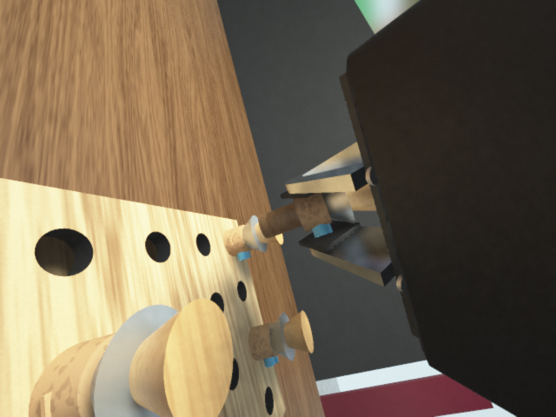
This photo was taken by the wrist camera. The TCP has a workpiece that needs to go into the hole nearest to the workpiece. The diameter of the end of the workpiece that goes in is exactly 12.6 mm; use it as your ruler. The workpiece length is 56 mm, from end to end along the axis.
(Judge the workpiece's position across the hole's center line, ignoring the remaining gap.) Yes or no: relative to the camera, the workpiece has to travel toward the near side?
No
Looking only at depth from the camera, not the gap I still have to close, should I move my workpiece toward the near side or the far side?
Toward the far side.
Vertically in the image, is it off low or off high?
Low
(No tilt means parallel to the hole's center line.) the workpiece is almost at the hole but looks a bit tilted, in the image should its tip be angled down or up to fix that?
its tip should be angled up.
